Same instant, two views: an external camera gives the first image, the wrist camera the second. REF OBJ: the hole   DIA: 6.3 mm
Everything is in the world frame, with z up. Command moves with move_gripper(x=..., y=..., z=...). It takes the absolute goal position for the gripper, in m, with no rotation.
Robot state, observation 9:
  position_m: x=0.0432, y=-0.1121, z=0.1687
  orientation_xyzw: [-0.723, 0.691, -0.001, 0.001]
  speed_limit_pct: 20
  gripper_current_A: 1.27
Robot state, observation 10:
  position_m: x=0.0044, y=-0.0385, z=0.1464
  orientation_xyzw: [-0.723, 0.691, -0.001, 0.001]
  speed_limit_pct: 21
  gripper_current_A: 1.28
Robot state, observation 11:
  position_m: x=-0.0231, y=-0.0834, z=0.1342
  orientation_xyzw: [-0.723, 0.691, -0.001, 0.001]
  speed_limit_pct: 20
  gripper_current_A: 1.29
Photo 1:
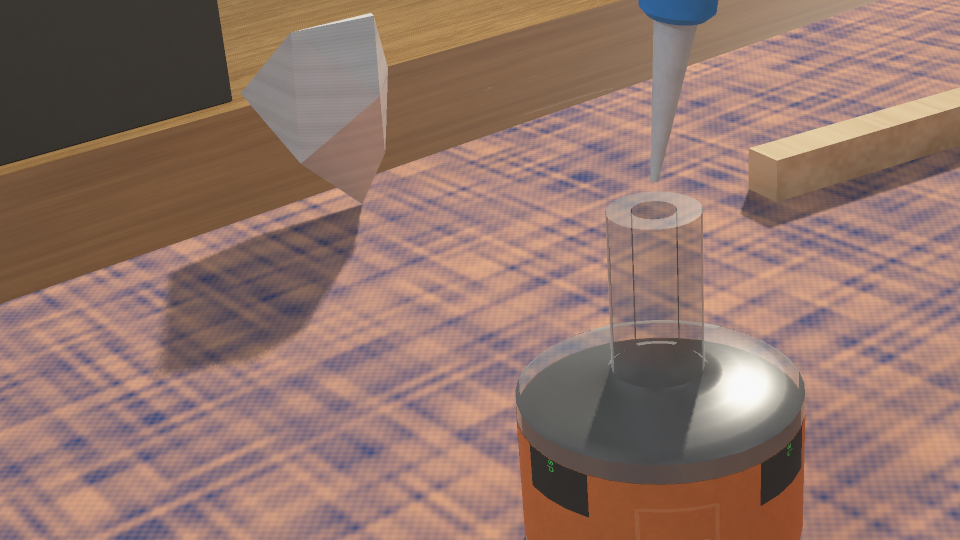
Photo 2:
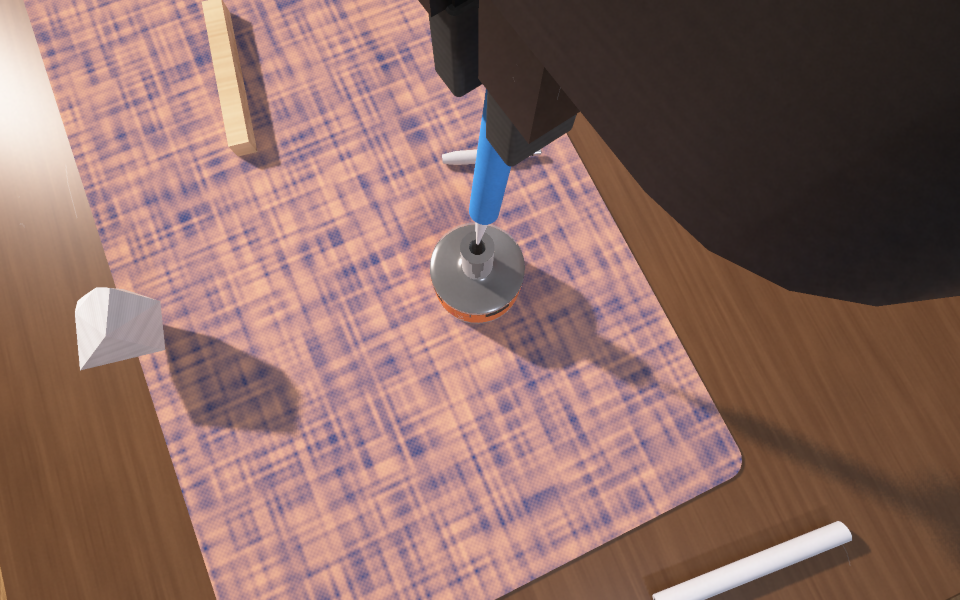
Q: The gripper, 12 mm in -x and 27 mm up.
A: move_gripper(x=-0.0351, y=-0.0834, z=0.1612)

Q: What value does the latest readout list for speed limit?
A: 20%
